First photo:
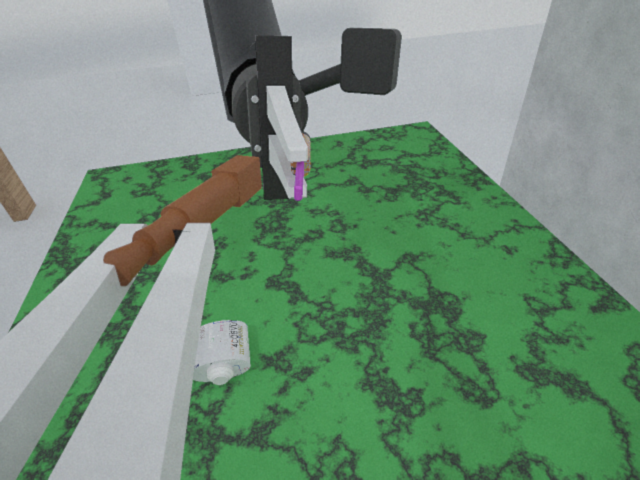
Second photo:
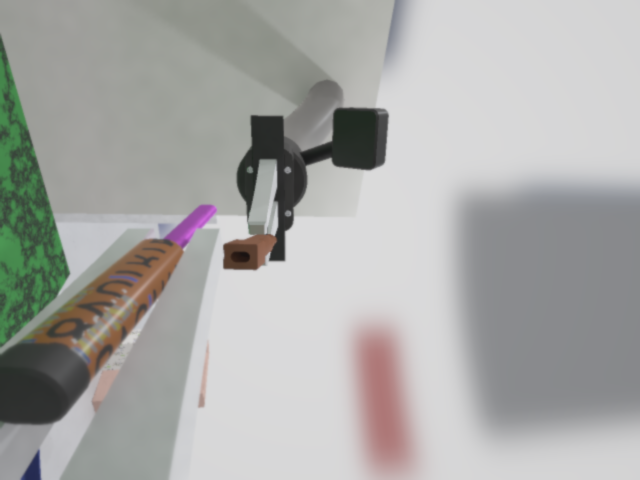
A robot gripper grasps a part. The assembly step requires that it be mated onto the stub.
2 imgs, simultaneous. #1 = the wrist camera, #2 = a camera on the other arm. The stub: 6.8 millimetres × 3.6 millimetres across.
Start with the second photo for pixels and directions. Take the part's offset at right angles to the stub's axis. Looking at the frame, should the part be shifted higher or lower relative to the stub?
Higher
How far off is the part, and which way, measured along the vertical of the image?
19.3 mm toward the bottom
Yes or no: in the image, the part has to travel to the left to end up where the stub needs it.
Yes
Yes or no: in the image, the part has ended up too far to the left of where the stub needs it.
No
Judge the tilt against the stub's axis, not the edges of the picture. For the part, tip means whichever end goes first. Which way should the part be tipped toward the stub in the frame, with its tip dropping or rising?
dropping
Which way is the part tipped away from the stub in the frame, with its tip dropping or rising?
rising
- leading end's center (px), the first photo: (249, 172)
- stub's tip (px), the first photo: (298, 194)
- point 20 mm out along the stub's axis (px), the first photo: (296, 213)
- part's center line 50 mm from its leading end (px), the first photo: (176, 225)
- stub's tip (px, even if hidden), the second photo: (208, 208)
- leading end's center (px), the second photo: (240, 257)
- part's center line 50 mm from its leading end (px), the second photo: (261, 244)
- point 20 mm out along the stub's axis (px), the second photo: (222, 194)
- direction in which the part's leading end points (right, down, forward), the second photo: [-0.01, 0.09, -1.00]
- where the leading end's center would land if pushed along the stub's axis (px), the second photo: (239, 258)
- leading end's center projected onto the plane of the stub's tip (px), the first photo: (249, 170)
